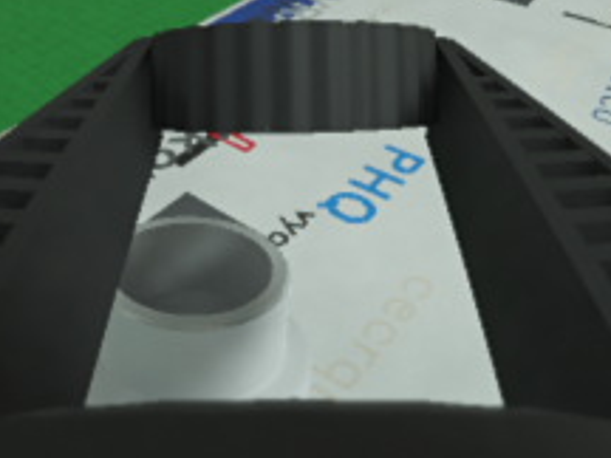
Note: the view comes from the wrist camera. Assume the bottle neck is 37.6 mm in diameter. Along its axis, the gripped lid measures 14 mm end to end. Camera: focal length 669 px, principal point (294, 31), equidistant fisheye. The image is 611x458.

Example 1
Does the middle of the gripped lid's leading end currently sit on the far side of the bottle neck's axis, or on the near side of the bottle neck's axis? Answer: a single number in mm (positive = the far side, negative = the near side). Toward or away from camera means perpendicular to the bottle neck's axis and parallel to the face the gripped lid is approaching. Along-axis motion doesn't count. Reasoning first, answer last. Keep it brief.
Leading end at (295, 126), bottle neck at (191, 264)
Gap along the axis ≈ 33.2 mm
Pushed straight on, it lands at (281, 298)
Its miss has a component of 29.0 px to the near side
Scale that way ≈ 3.18 px/mm
Offset = 29.0 / 3.18 = 9.1 mm
Answer: -9.1

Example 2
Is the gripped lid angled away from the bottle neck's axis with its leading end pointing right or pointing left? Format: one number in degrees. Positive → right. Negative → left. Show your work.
Leading end at (295, 126)
10 mm back along its center line: (293, 62)
If it were straight, that would be at (299, 65)
The difference has a component of 4.4 px left
At about 6.52 px/mm, that's 4.4 / 6.52 = 0.7 mm
Its rear end leans asin(0.7 / 10) = 4° that way, so its leading end points right
Answer: 4

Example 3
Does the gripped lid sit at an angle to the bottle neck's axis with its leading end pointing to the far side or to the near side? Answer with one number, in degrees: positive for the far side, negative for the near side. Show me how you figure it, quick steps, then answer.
If it were straight, the gripped lid would be seen about 67° from end-on
It's seen about 88° from end-on
Its rear end leans 88 - 67 = 21° to the far side, so its leading end points to the near side
Answer: -21
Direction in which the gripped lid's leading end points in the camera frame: [0.02, 0.99, -0.10]
